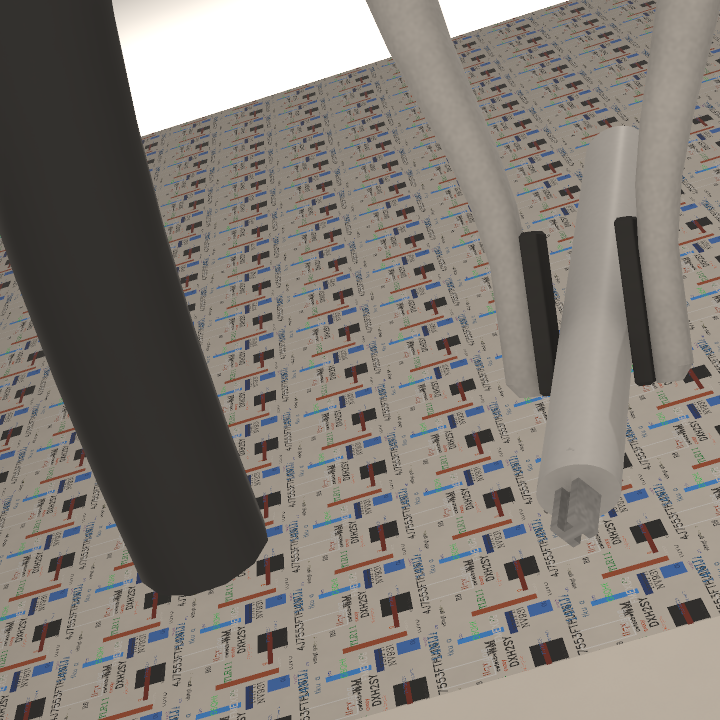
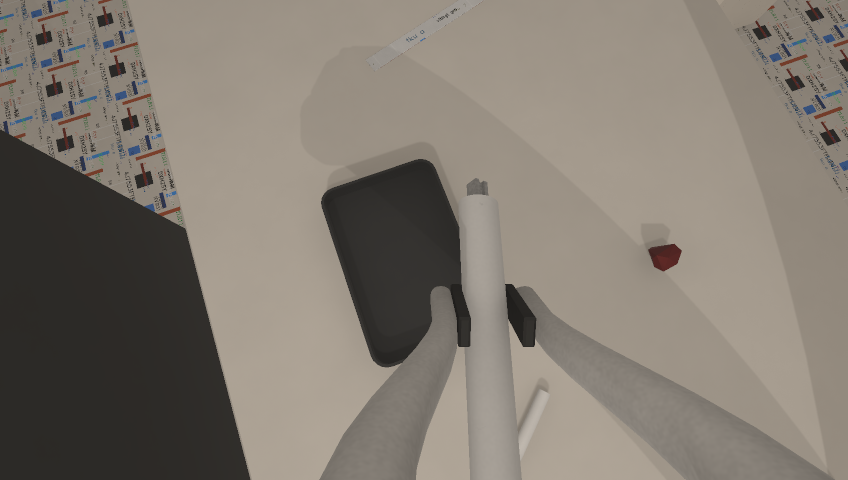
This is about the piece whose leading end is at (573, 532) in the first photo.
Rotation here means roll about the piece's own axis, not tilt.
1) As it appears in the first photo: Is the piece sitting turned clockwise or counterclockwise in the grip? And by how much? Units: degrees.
Counterclockwise, 31°
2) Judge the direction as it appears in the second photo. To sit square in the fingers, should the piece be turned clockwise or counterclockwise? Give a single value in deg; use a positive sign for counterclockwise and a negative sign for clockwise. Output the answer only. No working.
31
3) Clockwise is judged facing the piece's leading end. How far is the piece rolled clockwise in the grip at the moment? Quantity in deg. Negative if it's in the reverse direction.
-31
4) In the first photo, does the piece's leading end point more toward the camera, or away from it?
Toward
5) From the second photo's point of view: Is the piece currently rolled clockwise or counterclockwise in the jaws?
Clockwise
